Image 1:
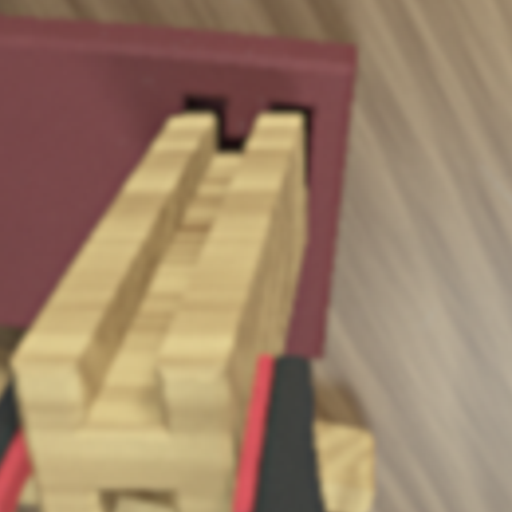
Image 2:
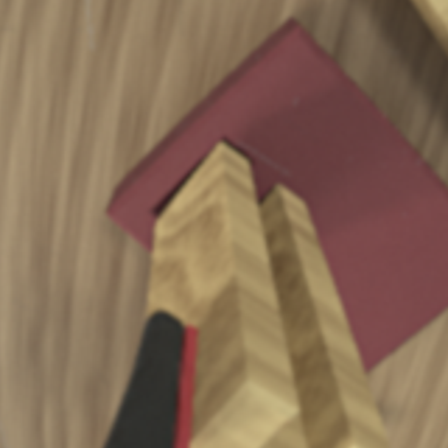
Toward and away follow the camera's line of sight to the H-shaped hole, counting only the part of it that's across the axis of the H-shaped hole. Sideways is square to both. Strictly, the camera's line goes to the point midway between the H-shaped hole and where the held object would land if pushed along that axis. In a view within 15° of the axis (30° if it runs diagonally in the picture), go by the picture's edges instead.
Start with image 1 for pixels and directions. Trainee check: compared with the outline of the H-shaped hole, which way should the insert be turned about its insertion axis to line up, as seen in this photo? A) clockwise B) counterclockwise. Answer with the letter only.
A
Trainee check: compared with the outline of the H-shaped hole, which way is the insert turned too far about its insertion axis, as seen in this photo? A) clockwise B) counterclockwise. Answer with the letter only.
B
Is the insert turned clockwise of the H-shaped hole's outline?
No.
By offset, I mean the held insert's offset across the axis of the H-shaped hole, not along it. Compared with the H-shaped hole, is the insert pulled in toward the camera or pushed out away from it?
Pushed out
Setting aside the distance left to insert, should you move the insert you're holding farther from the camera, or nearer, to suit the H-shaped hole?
Nearer
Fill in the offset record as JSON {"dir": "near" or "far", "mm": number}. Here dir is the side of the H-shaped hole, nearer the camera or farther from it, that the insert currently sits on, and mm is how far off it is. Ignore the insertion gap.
{"dir": "far", "mm": 1.4}
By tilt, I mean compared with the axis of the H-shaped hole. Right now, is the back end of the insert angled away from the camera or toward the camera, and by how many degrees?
Away from the camera, 2 degrees
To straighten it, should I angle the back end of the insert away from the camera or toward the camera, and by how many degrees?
Toward the camera, 2 degrees
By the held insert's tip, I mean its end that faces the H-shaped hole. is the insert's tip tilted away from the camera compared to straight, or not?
no
